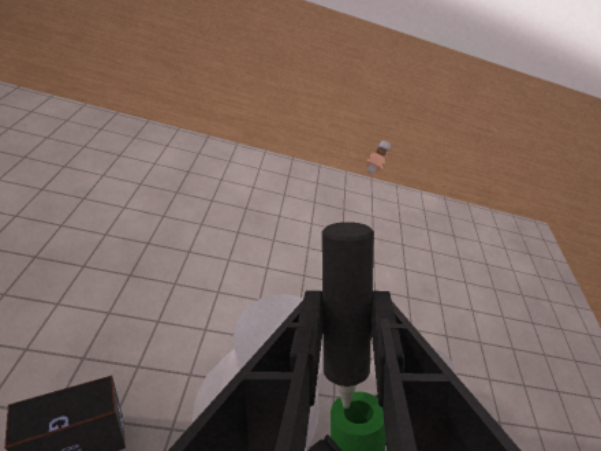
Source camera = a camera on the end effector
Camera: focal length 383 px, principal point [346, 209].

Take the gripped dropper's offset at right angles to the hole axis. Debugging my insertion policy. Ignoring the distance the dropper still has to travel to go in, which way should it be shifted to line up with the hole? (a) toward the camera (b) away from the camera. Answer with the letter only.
a
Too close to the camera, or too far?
Too far.
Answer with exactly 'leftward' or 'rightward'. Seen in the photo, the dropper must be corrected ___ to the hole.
rightward
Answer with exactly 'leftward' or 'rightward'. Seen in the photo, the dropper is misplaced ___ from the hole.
leftward
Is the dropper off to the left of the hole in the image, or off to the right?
It's off to the left.
